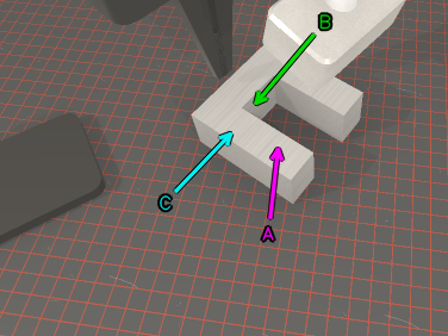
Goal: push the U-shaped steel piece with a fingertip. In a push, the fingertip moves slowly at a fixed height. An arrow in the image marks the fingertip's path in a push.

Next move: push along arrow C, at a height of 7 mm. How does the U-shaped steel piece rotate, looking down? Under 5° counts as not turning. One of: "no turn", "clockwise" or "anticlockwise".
clockwise
